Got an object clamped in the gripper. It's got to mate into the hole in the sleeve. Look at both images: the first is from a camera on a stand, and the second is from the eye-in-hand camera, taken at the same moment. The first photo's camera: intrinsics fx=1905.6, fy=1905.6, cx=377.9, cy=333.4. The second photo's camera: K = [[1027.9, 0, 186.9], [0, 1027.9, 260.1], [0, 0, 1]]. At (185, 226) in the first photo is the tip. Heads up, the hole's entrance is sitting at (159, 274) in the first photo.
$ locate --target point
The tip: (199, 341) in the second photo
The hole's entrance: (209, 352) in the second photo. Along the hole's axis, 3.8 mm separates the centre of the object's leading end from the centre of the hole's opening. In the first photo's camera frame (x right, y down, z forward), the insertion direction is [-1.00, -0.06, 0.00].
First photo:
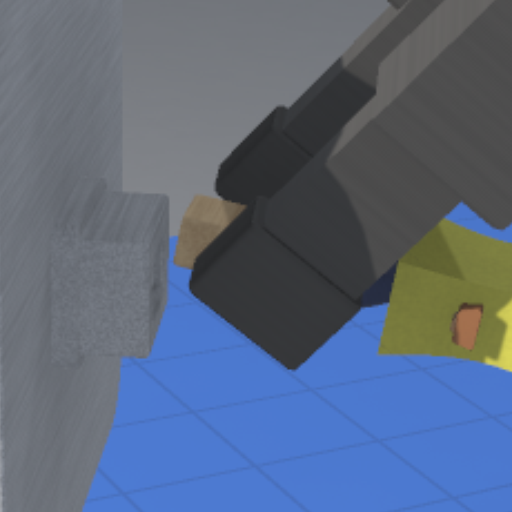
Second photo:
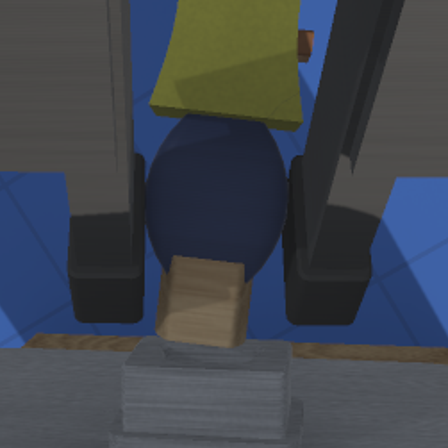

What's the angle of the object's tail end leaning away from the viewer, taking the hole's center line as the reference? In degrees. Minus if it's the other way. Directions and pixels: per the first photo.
-2

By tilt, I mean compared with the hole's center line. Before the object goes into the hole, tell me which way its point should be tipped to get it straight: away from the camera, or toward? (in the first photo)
Toward

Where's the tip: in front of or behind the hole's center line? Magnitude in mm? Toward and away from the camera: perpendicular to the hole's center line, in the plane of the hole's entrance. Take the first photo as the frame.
2.0 mm in front

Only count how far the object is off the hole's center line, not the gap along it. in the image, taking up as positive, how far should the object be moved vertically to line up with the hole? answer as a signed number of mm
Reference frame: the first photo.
-7.2 mm

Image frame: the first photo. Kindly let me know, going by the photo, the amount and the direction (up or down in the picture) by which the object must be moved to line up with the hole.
Down, 7.2 mm

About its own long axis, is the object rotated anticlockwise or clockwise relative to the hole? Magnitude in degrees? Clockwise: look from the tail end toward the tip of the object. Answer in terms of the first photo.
6° anticlockwise

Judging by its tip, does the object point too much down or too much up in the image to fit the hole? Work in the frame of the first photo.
up

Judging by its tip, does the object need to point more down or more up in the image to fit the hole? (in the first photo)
down

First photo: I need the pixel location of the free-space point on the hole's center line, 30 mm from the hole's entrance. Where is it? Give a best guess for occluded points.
(362, 285)

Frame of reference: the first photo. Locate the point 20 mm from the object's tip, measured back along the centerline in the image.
(318, 258)

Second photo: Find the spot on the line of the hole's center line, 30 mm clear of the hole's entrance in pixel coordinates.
(210, 152)

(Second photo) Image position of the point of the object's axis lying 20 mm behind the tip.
(215, 201)

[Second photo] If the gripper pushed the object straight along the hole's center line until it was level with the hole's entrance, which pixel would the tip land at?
(199, 366)

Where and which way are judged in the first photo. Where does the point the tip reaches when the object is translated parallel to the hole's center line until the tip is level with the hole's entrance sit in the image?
(160, 225)
